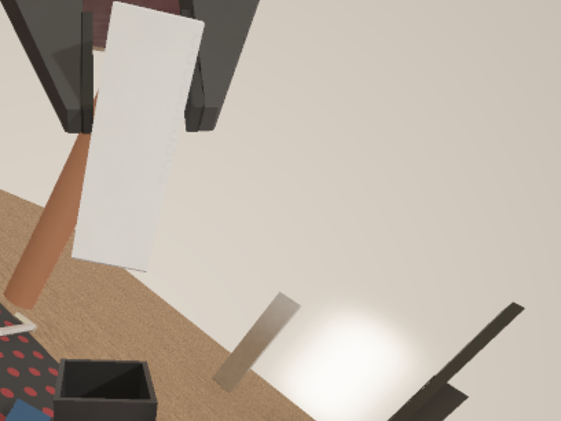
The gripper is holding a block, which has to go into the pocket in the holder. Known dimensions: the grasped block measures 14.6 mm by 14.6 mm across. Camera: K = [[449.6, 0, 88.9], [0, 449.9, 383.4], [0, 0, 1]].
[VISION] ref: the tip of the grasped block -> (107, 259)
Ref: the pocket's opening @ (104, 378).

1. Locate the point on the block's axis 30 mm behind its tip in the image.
(141, 89)
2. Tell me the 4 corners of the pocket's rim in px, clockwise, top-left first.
(65, 360), (142, 362), (151, 399), (59, 397)
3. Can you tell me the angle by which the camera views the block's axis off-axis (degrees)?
82°
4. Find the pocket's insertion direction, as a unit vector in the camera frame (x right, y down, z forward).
[-0.03, 0.89, 0.45]
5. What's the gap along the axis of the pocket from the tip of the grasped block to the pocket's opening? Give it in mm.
25 mm
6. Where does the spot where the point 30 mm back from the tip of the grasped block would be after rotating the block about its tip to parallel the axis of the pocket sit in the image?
(115, 85)
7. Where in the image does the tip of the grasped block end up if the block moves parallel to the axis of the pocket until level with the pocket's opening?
(102, 369)
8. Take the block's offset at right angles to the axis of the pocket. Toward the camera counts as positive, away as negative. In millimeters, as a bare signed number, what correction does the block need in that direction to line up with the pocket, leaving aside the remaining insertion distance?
5
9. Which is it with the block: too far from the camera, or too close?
Too far from the camera, 5 mm.
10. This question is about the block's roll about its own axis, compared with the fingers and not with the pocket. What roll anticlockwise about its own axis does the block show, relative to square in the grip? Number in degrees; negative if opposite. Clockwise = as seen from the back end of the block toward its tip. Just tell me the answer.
0
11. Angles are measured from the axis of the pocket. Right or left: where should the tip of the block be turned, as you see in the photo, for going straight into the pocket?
right
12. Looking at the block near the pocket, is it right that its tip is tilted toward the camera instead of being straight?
Yes
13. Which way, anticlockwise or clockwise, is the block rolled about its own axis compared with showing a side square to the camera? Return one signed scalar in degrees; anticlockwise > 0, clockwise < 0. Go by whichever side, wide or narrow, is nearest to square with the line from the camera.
+4
